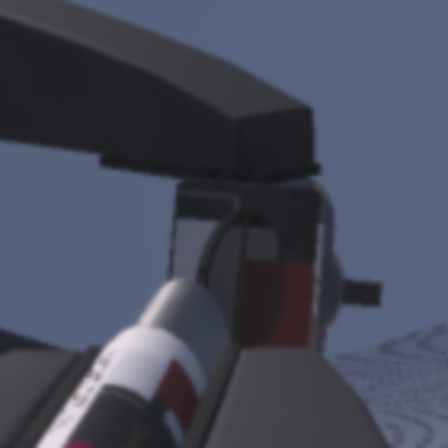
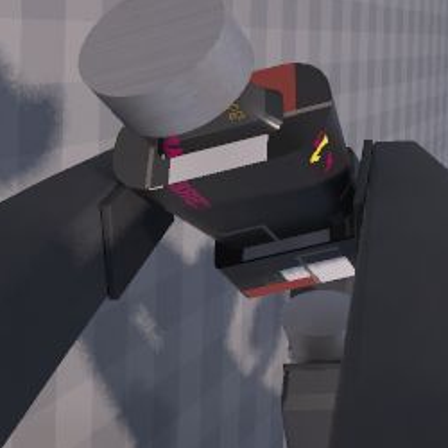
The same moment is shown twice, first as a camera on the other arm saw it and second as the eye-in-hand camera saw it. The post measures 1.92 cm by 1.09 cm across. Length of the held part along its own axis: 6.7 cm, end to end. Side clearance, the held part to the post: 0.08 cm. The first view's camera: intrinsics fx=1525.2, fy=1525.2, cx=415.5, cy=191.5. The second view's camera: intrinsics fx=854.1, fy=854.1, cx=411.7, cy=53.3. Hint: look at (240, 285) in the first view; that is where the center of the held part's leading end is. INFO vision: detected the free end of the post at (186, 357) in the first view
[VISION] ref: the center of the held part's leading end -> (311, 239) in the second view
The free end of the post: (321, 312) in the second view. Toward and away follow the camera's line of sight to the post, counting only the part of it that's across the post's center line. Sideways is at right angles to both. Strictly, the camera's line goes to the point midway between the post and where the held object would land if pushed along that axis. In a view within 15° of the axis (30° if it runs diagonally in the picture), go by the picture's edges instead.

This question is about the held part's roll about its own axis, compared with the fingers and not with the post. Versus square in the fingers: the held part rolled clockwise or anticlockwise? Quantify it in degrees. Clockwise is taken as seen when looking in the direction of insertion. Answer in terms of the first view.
anticlockwise, 5°
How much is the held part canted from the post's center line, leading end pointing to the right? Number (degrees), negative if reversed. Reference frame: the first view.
-7
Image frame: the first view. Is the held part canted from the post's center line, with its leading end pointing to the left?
yes
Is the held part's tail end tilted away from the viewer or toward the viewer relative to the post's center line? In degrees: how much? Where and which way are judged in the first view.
away, 13°
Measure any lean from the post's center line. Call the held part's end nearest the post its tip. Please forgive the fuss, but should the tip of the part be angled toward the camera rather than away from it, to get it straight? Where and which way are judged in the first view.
No
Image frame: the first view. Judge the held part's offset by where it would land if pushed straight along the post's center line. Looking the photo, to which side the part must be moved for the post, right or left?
Left
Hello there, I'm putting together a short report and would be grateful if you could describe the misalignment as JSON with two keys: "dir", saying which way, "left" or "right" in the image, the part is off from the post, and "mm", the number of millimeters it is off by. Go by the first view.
{"dir": "right", "mm": 2.2}
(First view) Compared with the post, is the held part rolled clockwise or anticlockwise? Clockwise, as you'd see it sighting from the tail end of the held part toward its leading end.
anticlockwise
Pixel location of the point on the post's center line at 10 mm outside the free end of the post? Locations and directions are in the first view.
(198, 333)
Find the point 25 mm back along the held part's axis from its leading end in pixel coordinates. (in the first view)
(260, 286)
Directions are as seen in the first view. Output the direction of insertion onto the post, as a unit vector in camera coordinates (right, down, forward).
[0.00, 0.19, -0.98]
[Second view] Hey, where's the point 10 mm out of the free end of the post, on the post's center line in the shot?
(317, 294)
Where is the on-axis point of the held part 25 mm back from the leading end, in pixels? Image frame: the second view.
(263, 178)
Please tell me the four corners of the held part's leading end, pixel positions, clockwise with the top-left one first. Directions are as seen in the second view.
(246, 211), (374, 181), (382, 269), (244, 300)
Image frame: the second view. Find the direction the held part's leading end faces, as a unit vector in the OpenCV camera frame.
[0.26, 0.61, 0.75]
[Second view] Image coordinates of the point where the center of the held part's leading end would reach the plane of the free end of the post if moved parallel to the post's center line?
(324, 301)
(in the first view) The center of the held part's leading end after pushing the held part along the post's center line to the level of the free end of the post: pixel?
(209, 352)
